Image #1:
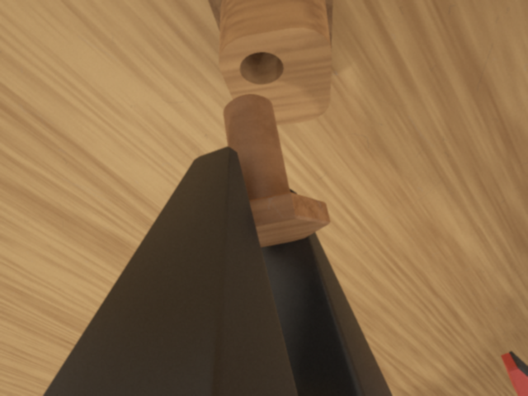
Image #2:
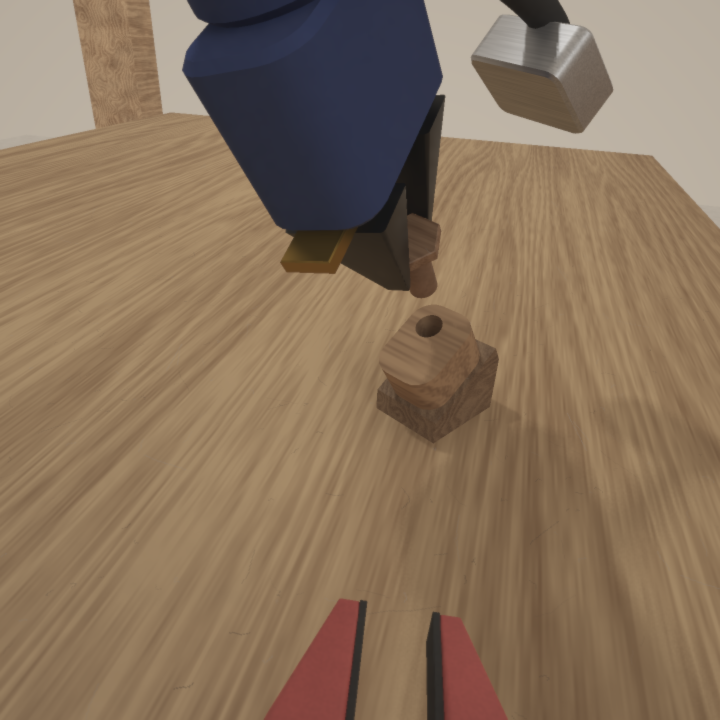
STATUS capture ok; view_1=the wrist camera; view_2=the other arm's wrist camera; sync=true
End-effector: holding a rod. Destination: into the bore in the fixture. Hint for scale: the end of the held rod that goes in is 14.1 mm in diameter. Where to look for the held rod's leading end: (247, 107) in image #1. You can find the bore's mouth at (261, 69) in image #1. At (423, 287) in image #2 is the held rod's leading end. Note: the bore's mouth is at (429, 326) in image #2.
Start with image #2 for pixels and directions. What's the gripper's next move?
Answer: Tilt the rod's rear end 2 deg left and 8 deg to the far side, pivoting on its tip. Shift the rod 5 mm left and 7 mm to the near side. Then slide it straight in.
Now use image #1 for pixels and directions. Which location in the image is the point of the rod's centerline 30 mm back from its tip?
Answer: (264, 207)
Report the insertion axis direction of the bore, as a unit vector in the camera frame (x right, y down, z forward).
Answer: [-0.02, -0.94, 0.35]
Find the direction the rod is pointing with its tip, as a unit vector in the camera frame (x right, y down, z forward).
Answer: [-0.16, -0.93, 0.32]
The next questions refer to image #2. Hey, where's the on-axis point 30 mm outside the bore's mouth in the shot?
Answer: (413, 287)
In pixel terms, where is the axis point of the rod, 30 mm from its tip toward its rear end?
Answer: (411, 249)
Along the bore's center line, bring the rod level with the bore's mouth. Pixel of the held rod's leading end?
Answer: (433, 313)
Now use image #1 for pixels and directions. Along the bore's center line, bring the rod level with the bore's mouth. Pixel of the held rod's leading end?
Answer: (247, 52)
